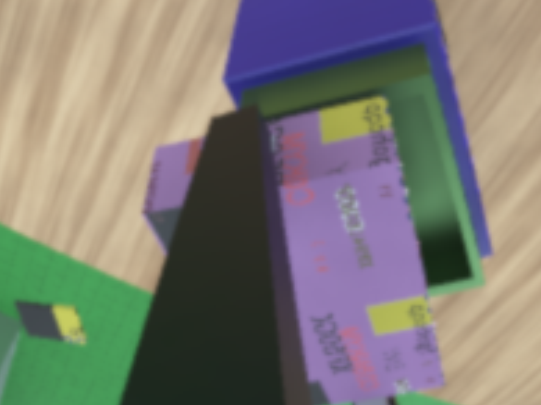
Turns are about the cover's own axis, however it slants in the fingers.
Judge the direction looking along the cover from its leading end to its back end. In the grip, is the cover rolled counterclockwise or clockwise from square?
counterclockwise
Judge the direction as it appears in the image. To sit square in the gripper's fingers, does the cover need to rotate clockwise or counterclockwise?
counterclockwise
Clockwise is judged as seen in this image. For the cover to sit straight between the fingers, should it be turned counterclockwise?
yes
